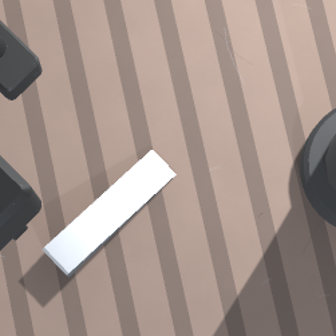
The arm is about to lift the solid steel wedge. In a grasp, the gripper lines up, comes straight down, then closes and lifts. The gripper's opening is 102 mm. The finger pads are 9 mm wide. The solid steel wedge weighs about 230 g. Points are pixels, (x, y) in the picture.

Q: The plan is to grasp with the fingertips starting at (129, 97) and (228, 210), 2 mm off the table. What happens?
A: The fingers miss it, and close on air.
